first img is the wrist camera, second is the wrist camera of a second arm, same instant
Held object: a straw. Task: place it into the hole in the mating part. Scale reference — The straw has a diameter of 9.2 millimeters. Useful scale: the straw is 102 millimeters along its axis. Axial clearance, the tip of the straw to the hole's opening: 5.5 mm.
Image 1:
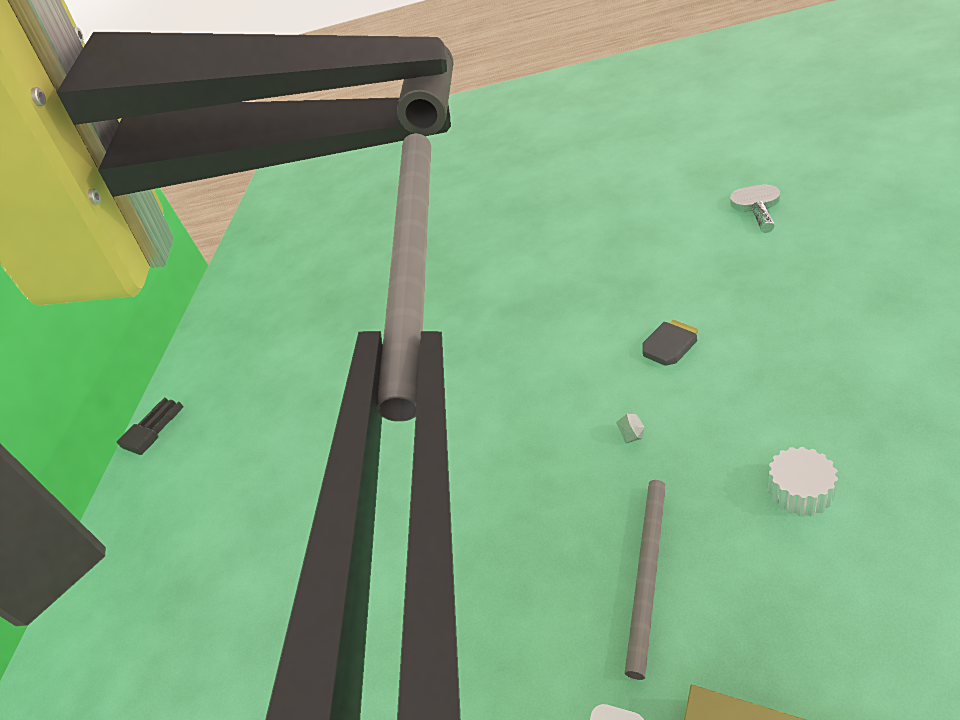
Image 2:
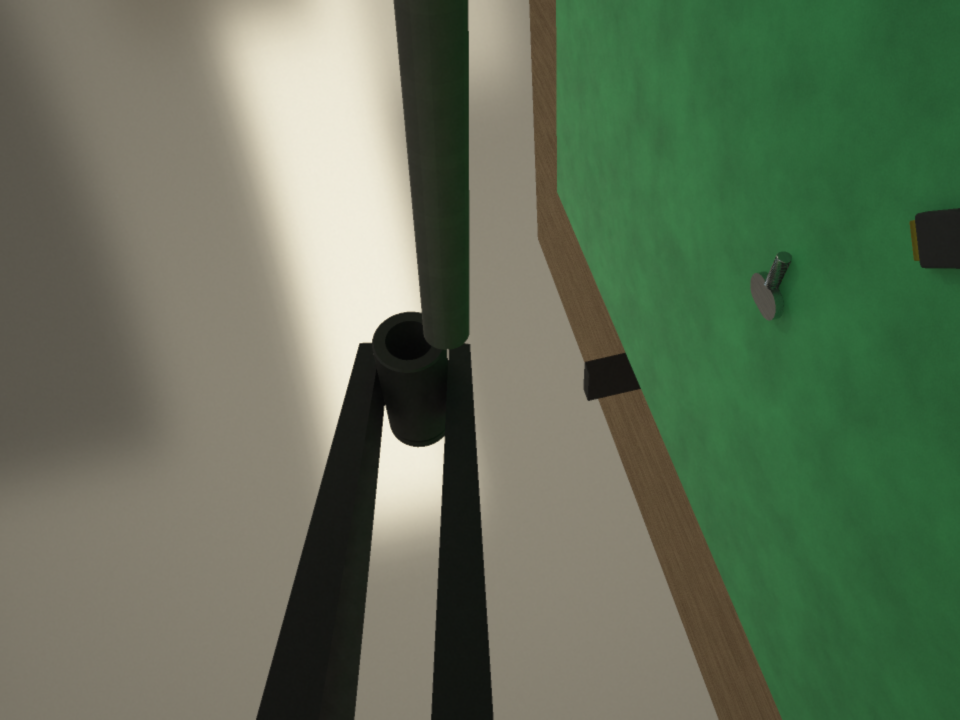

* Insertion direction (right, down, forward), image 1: [0.04, -0.75, 0.66]
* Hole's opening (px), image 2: [409, 340]
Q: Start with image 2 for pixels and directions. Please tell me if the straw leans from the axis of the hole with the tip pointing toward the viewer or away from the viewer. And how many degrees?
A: Toward, 3 degrees
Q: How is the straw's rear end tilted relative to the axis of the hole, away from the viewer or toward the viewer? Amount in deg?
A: Away, 3 degrees
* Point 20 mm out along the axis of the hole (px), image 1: [414, 149]
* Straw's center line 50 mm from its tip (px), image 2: [436, 104]
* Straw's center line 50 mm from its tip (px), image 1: [409, 250]
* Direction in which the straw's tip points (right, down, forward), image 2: [-0.01, 0.60, 0.80]
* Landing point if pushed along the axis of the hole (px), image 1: [418, 137]
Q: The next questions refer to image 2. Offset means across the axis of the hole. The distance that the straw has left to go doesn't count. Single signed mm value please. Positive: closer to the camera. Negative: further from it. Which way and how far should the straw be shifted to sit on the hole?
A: -2.7
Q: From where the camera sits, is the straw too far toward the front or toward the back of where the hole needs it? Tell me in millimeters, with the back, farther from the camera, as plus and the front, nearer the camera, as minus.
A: -2.7 mm
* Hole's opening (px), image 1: [421, 114]
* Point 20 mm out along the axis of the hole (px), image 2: [400, 277]
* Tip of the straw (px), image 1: [416, 146]
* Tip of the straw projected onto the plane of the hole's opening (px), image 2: [447, 347]
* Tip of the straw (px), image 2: [446, 331]
